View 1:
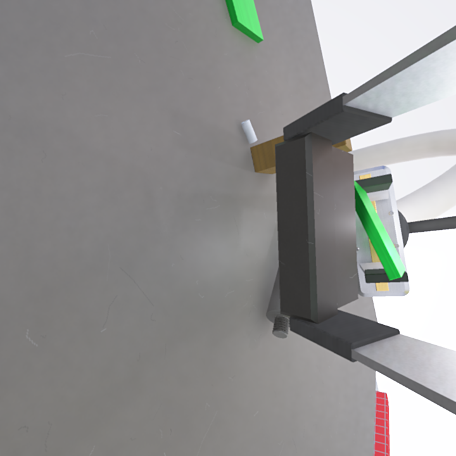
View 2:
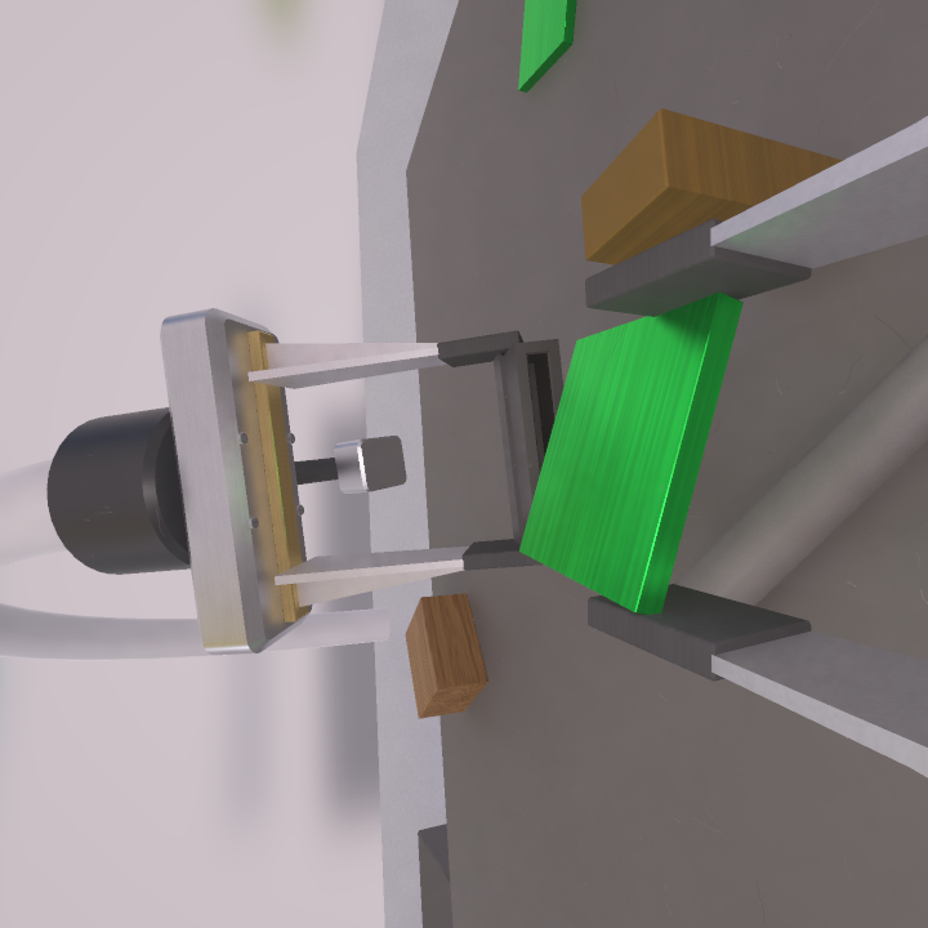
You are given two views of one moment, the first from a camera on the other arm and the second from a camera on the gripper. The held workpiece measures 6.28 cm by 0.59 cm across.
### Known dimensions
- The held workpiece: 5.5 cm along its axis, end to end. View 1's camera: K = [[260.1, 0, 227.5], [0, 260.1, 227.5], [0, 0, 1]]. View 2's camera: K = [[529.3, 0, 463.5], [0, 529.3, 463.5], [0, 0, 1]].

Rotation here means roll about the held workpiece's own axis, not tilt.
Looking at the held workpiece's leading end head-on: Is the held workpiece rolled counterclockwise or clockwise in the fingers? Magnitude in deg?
16° counterclockwise
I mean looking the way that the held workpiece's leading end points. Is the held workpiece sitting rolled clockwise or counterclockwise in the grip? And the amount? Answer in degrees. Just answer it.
16° clockwise
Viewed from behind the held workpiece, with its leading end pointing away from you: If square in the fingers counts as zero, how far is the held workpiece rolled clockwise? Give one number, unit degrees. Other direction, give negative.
16
